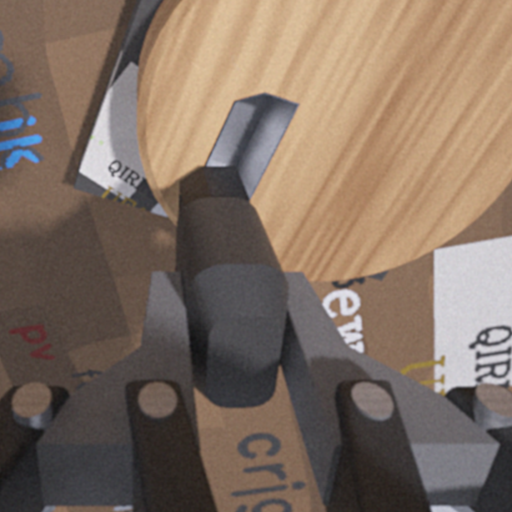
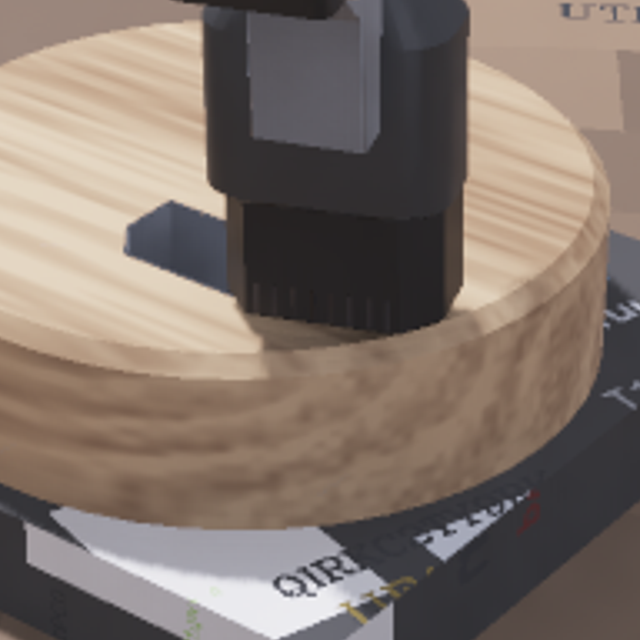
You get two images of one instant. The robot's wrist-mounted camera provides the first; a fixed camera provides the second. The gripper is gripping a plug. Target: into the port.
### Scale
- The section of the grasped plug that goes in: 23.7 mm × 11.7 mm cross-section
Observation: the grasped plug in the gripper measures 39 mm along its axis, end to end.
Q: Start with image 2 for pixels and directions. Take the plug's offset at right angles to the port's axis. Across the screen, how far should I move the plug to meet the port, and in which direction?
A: 12.5 mm to the left

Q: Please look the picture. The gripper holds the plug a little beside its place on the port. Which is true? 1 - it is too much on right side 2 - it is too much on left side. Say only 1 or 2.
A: 1

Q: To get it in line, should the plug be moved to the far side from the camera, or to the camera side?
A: To the far side from the camera, 12.3 mm.

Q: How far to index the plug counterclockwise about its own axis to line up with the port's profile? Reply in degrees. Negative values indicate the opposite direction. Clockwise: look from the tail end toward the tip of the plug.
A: -20

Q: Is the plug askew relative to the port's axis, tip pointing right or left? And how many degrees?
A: 1° right

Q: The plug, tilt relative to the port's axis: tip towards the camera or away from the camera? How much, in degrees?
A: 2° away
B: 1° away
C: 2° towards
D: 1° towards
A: C

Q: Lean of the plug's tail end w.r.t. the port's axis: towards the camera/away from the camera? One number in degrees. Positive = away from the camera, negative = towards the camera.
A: 2
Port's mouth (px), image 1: (245,145)
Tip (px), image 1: (205,213)
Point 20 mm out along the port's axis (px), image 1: (268,199)
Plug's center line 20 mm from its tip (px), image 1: (220,276)
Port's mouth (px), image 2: (221,255)
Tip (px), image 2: (338,299)
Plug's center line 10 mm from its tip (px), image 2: (337,214)
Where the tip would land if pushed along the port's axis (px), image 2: (338,313)
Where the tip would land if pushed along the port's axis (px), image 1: (204,209)

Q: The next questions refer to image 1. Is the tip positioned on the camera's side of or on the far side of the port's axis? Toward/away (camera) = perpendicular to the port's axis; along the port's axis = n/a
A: Far side

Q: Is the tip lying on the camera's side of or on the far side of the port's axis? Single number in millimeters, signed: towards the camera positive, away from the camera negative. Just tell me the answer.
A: -12.5

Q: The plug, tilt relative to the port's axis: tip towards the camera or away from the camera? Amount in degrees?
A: 1° away

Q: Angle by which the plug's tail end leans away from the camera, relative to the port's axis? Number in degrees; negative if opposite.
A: -1
